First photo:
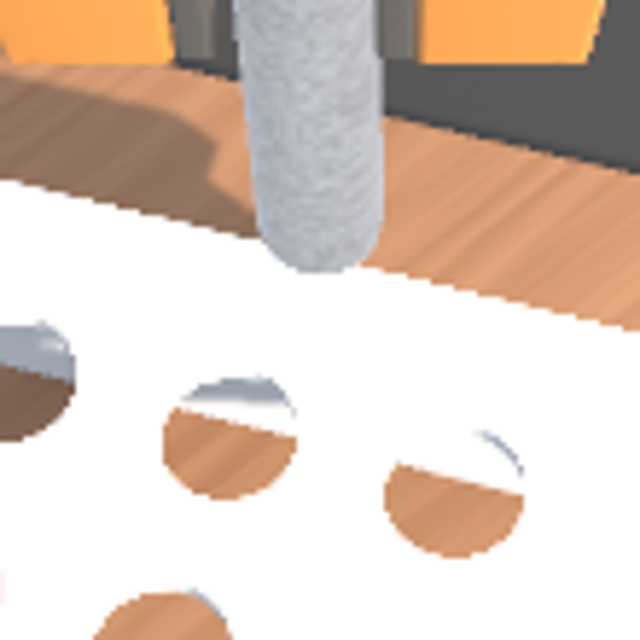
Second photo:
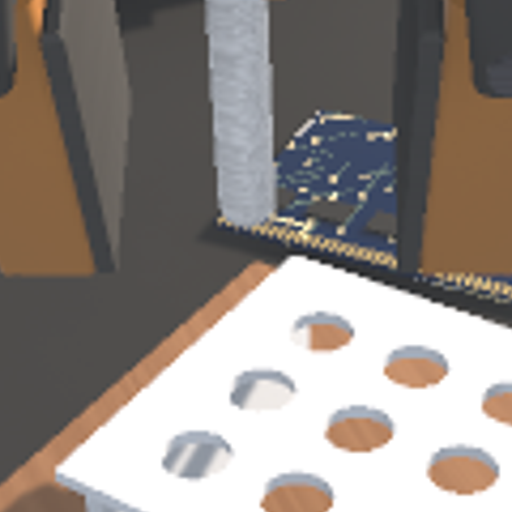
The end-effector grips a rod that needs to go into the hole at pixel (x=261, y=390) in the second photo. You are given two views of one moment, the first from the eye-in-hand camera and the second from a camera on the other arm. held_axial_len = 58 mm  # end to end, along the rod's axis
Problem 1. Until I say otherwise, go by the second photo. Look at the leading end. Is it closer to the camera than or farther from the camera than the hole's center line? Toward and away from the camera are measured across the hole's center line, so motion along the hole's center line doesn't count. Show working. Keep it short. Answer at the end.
The second photo: leading end at x=248, y=222, hole at x=261, y=390
The first photo: leading end at x=321, y=240, hole at x=227, y=432
Let g be the gap along the axis, d the offset away from the second photo's camera, and s the offset to the right in the second photo
s ≈ -1.0 mm
In the second photo it looks 24.9 mm out along the axis: 0.77 g + 0.63 d = 24.9
In the first photo it looks 8.1 mm across the axis (right is positive): 0.98 d + 0.18 s = 8.1
Solving: g = 25.4 mm, d = 8.4 mm
So: Farther
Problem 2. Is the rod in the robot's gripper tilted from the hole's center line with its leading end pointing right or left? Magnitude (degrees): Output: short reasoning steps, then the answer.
Leading end at x=248, y=222
30 mm back along its center line: x=238, y=40
If it were straight, that would be at x=241, y=41
The difference has a component of 2.4 px left
At about 7.24 px/mm, that's 2.4 / 7.24 = 0.3 mm
Its back end leans asin(0.3 / 30) = 1° that way, so its leading end points right
So: 1 degree right
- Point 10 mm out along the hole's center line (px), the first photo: x=220, y=381
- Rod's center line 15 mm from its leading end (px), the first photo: x=315, y=133
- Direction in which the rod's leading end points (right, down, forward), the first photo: [0.02, 0.46, 0.89]
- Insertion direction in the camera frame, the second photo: [0.02, 0.80, 0.61]
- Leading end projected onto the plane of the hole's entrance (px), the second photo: x=253, y=357
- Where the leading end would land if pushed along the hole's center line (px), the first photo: x=329, y=385
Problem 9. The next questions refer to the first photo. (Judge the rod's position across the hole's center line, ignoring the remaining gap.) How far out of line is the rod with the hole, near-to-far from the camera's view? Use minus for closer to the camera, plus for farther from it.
+2.9 mm
